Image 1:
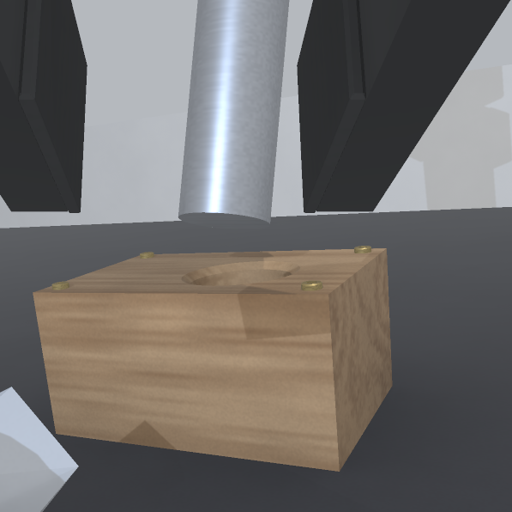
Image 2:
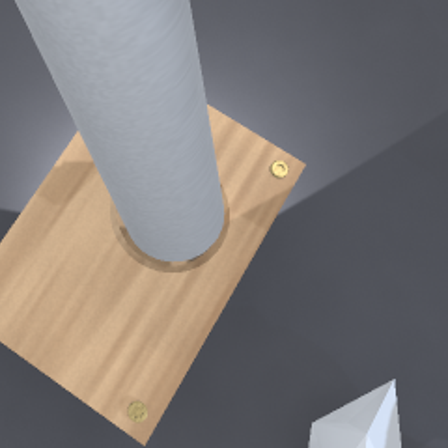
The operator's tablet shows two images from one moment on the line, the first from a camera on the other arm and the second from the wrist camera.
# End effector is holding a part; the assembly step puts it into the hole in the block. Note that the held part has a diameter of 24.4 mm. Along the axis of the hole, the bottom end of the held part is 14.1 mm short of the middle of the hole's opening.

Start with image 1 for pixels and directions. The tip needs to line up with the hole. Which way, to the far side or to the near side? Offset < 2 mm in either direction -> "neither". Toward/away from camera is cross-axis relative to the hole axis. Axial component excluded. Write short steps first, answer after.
Image 1: tip at (223, 221), hole at (240, 272)
Image 2: tip at (174, 213), hole at (169, 211)
Let g be the gap along the axis, d the offset away from image 1's camera, and s the offset to the right in image 1
s ≈ -3.1 mm
In image 1 it looks 13.9 mm out along the axis: 0.98 g + 0.18 d = 13.9
In image 2 it looks 1.2 mm across the axis (right is positive): -0.86 d - 0.51 s = 1.2
Solving: g = 14.1 mm, d = 0.4 mm
So: neither
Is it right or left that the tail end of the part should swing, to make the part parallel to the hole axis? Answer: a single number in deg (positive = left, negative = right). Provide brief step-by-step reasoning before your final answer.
Tip at (223, 221)
50 mm back along its center line: (240, 36)
If it were straight, that would be at (204, 20)
The difference has a component of 34.8 px right
At about 3.89 px/mm, that's 34.8 / 3.89 = 8.9 mm
Its tail end leans asin(8.9 / 50) = 10° that way, so its tip points left
So: 10
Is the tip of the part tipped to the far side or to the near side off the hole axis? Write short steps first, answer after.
If it were straight, the part would be seen about 84° from end-on
It's seen about 100° from end-on
Its tail end leans 100 - 84 = 16° to the far side, so its tip points to the near side
So: near side
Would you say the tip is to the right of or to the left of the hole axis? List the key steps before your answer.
Tip at (223, 221), hole at (240, 272)
Gap along the axis ≈ 14.1 mm
Pushed straight in, it lands at (228, 273)
Its miss has a component of 11.4 px left
Scale that way ≈ 3.72 px/mm
Offset = 11.4 / 3.72 = 3.1 mm
So: left
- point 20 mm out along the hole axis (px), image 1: (233, 197)
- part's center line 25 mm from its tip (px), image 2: (160, 170)
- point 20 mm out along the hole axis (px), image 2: (180, 197)
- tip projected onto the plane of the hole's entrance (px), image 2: (166, 222)
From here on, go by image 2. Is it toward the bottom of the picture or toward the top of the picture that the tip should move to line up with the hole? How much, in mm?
3.0 mm up
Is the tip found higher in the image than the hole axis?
no
